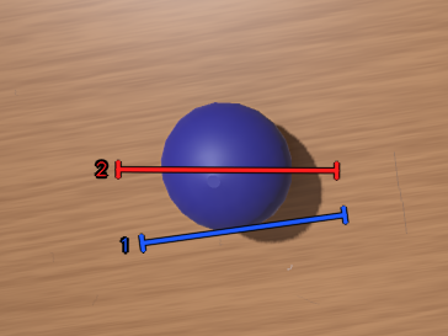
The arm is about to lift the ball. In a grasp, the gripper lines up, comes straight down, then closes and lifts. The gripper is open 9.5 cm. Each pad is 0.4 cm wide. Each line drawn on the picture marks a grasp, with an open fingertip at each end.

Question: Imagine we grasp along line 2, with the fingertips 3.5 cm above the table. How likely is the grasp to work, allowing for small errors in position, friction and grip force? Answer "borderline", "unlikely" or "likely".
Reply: likely
